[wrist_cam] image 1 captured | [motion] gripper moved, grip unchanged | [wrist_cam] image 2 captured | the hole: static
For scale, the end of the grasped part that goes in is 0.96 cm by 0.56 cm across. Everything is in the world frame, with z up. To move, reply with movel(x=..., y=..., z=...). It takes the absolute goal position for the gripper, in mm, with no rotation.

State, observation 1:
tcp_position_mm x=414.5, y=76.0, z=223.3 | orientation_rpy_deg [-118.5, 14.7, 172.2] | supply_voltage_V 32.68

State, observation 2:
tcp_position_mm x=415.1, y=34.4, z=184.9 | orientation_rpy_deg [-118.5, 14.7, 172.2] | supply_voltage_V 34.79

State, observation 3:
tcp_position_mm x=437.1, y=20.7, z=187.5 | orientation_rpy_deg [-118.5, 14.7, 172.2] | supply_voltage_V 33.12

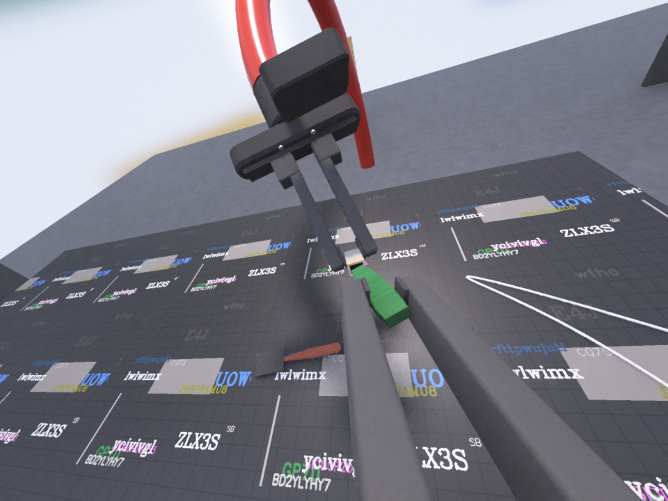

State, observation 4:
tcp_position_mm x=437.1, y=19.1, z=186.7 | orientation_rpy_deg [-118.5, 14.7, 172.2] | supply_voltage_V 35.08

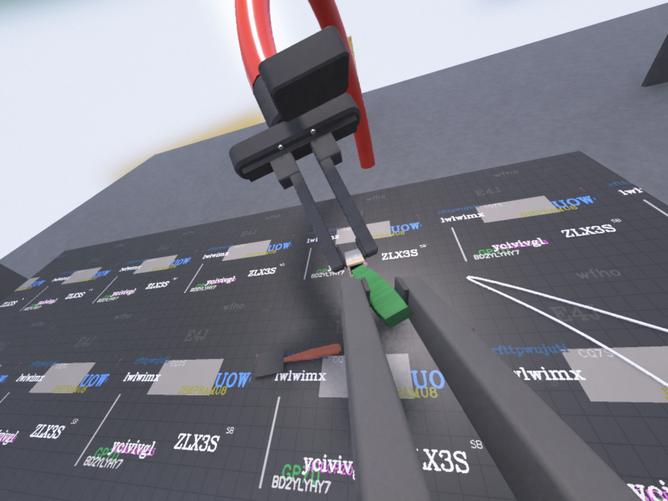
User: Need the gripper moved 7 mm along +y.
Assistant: movel(x=437.1, y=26.1, z=186.7)
